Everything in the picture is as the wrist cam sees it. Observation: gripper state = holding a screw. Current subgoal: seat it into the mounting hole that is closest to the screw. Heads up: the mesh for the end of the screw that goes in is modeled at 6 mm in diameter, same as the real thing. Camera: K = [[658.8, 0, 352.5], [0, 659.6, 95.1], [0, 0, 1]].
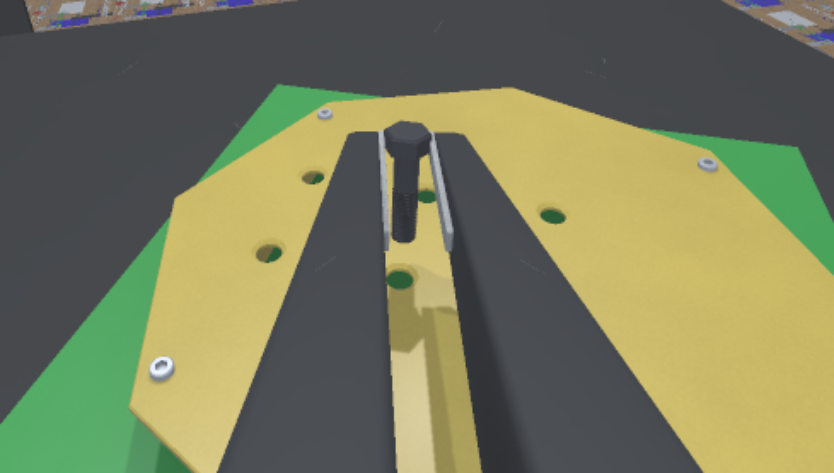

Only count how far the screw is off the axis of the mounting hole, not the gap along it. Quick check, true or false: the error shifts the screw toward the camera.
False

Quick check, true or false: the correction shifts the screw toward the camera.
True

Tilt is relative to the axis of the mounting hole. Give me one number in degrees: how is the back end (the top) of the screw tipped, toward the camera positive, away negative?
-5°

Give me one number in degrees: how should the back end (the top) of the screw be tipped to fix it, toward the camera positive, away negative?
+5°

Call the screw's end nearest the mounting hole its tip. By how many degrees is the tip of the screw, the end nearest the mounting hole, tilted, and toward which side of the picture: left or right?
2° to the left

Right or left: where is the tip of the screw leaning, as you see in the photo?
left

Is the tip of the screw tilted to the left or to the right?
The tip is tilted to the left.

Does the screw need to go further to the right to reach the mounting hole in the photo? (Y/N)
N
